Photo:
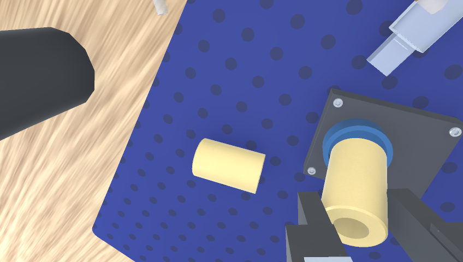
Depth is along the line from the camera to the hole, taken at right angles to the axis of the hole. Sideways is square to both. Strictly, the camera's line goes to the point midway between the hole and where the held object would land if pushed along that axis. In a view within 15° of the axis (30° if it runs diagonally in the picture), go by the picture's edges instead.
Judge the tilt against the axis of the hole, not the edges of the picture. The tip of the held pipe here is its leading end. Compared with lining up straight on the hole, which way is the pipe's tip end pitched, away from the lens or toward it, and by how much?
Toward the lens, 9.7°

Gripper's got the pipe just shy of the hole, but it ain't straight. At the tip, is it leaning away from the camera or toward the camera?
Toward

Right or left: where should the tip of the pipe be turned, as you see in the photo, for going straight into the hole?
left

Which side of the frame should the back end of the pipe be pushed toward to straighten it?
Right
